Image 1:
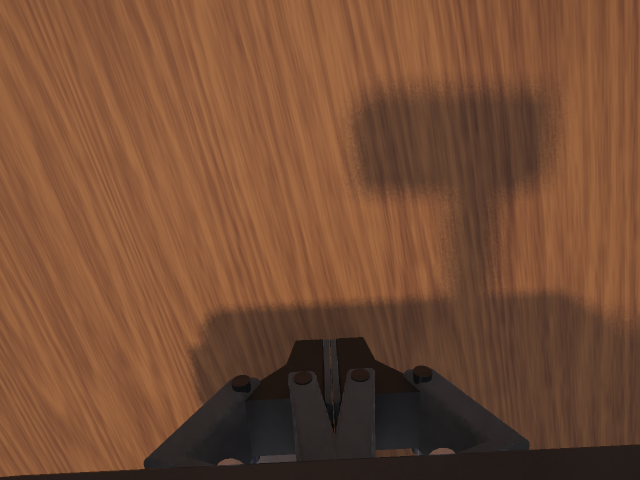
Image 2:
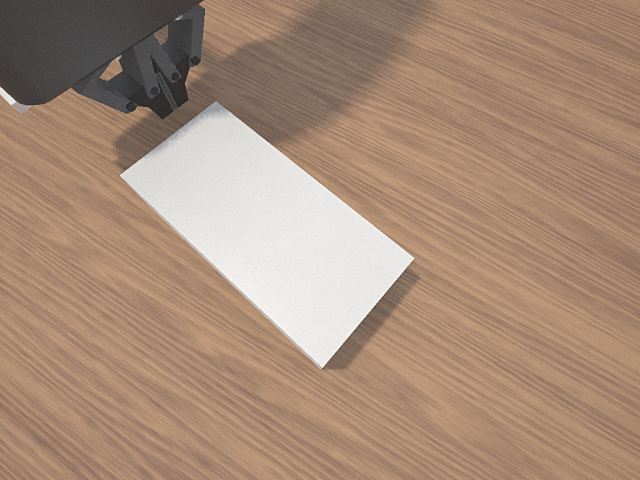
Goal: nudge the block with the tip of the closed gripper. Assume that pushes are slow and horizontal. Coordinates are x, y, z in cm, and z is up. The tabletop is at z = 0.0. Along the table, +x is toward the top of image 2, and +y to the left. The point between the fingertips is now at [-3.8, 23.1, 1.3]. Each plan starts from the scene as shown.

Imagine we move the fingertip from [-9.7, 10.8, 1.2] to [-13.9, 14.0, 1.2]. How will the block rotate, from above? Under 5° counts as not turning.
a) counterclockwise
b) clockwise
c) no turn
b

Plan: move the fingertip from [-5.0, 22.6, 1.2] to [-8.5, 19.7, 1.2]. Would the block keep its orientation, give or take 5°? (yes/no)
yes

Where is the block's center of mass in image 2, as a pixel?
[266, 229]

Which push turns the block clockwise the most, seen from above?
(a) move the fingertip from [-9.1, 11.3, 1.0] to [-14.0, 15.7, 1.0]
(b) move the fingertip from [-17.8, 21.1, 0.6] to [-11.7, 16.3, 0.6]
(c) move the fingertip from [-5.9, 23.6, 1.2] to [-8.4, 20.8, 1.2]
(a)

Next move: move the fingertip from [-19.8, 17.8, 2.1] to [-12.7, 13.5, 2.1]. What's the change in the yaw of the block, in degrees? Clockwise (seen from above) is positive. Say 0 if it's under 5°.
-46
